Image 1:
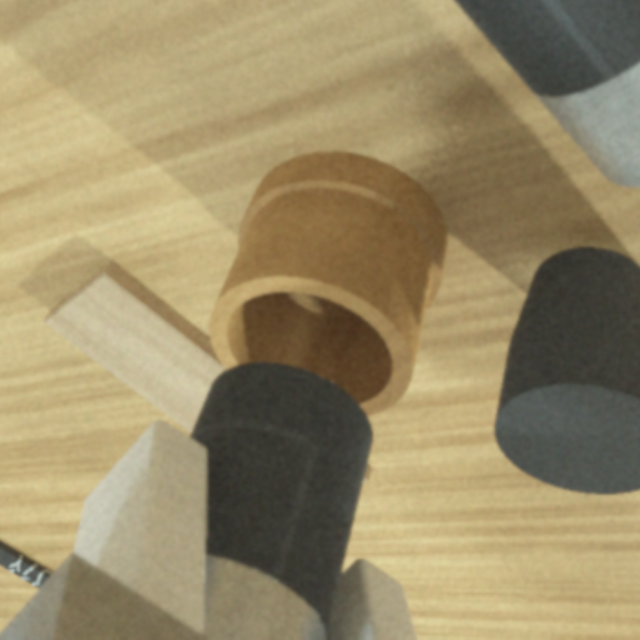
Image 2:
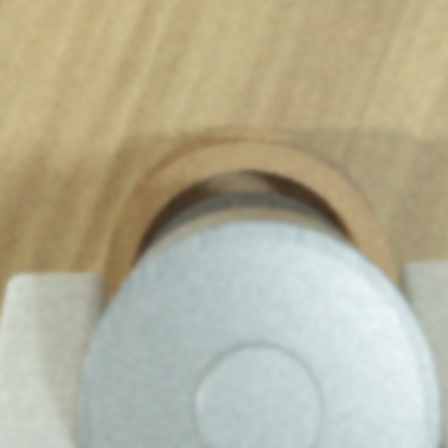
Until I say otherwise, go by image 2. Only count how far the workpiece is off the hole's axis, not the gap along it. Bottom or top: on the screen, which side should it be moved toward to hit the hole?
top
